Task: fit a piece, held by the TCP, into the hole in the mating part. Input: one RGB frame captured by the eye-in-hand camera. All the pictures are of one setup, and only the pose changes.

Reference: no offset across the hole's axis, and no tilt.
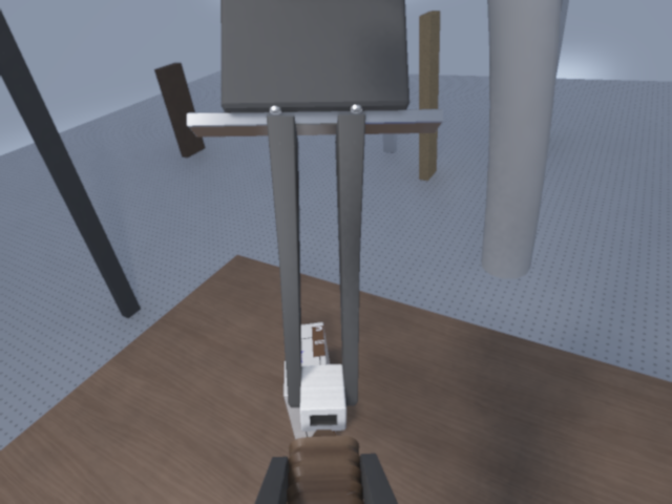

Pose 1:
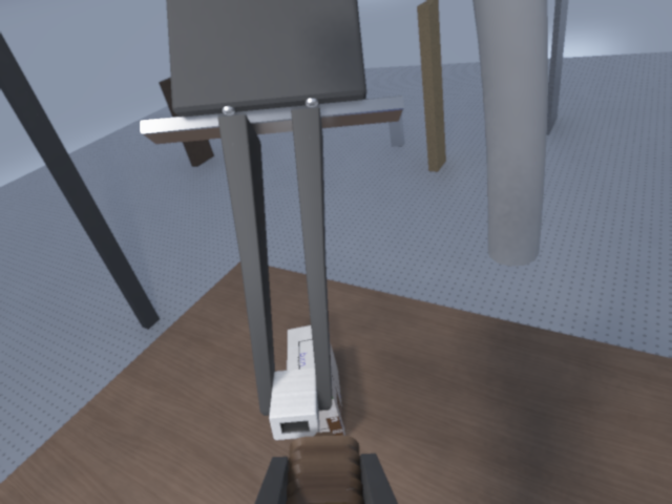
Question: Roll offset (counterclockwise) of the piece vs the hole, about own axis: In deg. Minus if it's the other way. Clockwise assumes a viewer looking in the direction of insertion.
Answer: -4
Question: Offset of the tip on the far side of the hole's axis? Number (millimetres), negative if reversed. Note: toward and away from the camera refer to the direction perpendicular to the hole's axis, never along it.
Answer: +3.9
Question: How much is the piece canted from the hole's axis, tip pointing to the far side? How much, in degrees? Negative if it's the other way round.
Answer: +5

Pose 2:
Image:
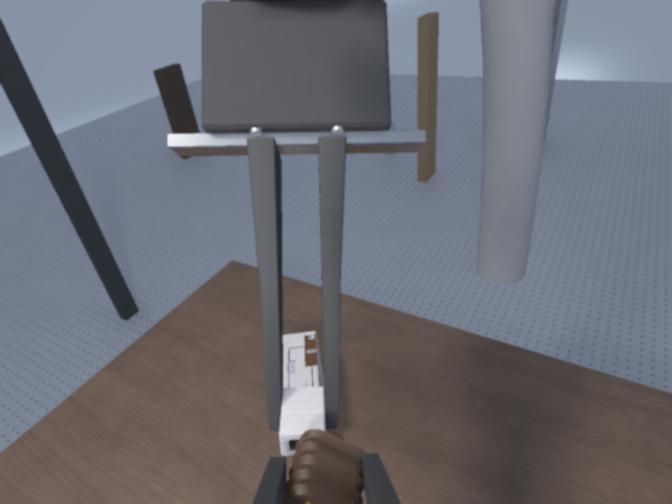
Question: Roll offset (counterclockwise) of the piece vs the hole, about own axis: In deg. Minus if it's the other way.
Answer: -26
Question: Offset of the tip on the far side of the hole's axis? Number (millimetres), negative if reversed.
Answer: -6.2
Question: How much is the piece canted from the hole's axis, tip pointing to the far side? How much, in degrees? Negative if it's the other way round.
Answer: +5

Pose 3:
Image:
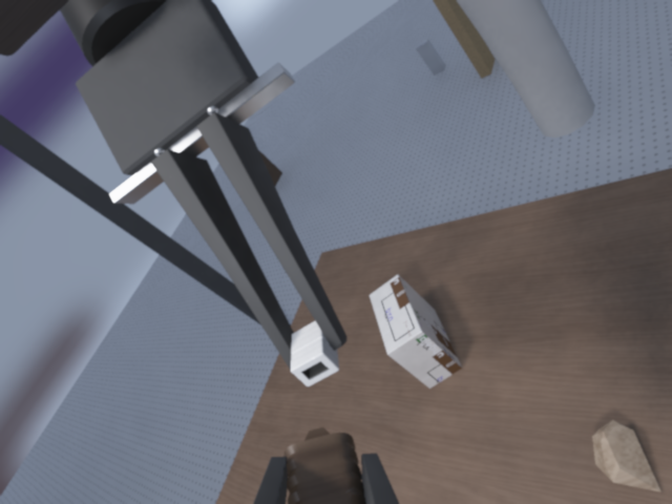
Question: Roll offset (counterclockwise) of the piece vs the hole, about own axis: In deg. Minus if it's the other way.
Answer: -24
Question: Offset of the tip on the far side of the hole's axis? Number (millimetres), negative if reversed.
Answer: 0.0
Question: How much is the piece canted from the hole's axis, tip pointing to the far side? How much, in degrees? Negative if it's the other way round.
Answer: -2

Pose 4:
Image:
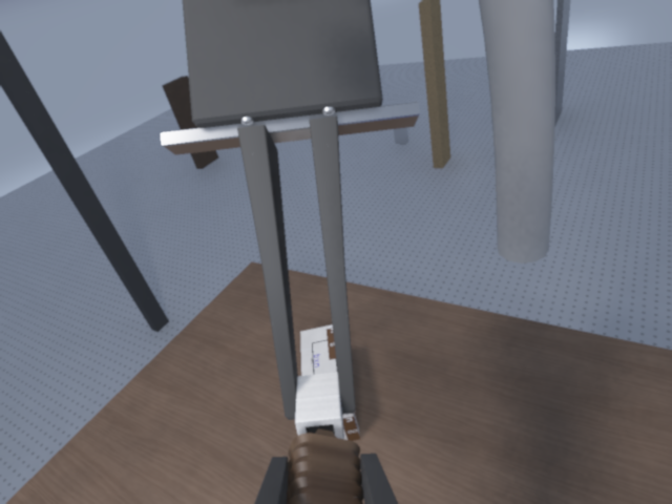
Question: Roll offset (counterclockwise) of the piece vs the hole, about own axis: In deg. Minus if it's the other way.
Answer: -23
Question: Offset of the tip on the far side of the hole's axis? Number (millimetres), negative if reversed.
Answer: -0.6
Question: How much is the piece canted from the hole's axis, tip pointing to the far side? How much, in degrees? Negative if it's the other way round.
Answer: +2

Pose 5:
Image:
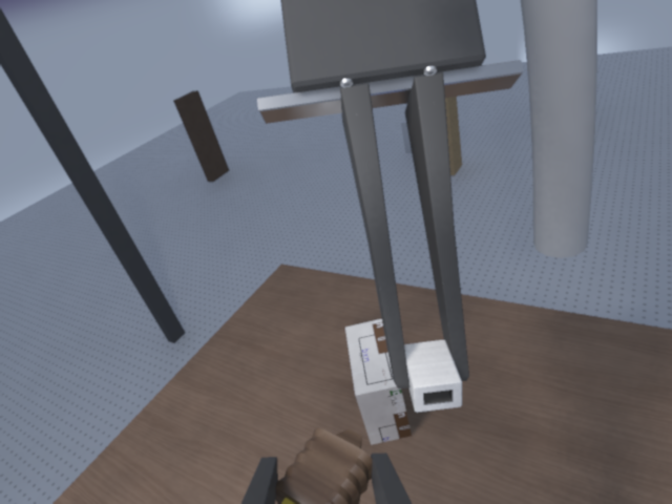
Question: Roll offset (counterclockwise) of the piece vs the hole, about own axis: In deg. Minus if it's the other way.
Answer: -5
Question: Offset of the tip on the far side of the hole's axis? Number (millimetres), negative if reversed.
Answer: +8.3
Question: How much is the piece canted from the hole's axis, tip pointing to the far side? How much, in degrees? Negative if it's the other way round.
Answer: 0

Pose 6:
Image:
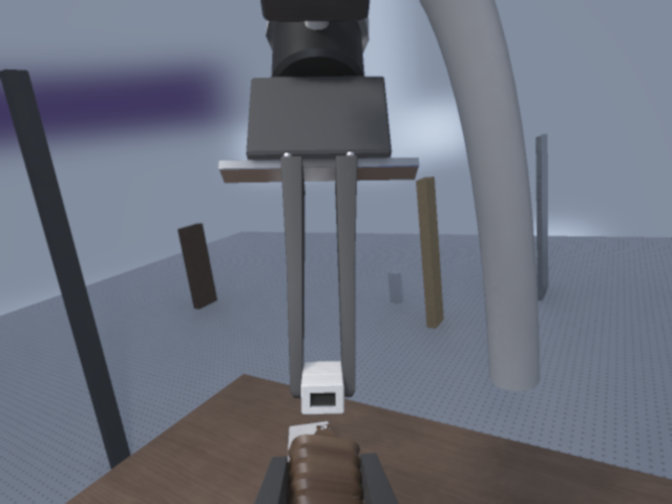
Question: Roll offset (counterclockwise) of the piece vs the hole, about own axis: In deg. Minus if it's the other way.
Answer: -15
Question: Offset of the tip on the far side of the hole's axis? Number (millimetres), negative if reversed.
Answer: +4.1
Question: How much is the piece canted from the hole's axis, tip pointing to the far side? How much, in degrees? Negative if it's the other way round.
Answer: -20

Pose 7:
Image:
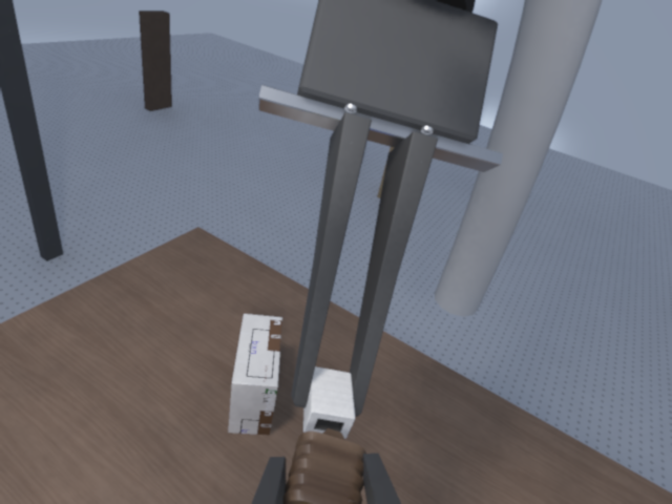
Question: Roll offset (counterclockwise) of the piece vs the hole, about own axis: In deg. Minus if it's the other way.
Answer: +2
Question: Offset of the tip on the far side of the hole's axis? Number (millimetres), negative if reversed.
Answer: -0.1
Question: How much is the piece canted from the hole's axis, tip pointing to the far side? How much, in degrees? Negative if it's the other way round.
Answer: +2
